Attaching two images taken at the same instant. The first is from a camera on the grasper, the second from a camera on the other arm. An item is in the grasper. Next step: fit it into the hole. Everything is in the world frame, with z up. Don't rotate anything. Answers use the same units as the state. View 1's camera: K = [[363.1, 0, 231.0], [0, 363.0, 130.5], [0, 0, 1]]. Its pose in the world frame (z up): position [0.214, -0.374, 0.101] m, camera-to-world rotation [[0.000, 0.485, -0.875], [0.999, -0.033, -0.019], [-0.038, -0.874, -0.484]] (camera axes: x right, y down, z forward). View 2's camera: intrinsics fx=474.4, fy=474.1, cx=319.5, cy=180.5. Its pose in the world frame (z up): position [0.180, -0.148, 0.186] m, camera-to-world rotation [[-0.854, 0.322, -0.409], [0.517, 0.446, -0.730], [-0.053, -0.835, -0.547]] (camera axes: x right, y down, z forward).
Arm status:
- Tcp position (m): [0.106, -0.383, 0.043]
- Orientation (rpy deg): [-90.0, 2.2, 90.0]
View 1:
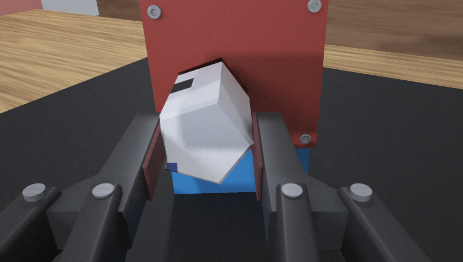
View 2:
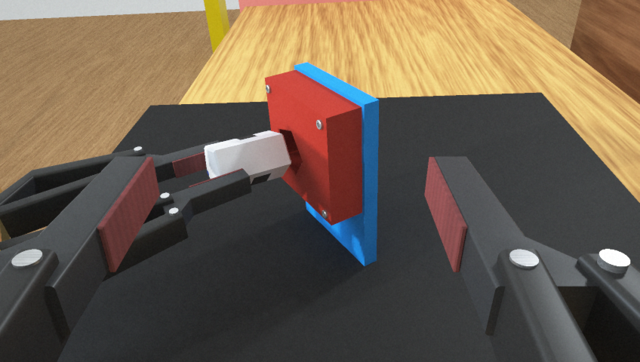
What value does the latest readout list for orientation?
[-90.0, 2.2, 90.0]

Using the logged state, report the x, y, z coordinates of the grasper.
[0.106, -0.383, 0.043]

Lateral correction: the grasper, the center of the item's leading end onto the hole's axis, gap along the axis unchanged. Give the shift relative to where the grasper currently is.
[0.000, 0.000, -0.001]
